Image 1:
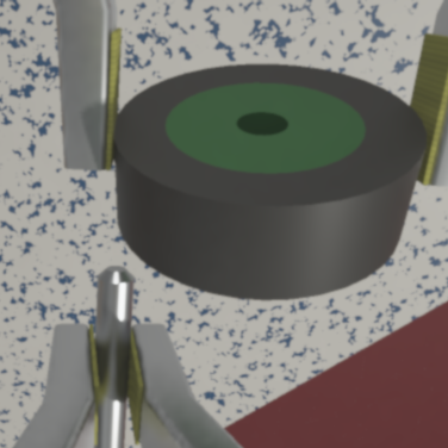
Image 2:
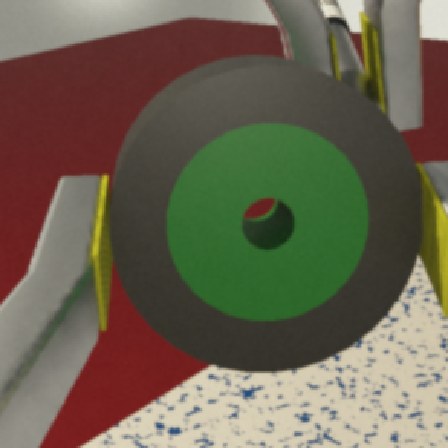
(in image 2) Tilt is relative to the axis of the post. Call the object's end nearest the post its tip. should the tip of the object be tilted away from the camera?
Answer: no
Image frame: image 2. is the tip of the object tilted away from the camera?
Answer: yes
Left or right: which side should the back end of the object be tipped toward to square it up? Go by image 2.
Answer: Left
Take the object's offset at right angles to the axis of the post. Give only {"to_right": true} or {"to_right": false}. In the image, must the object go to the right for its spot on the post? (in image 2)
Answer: {"to_right": true}
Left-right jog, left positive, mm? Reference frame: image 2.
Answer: -27 mm
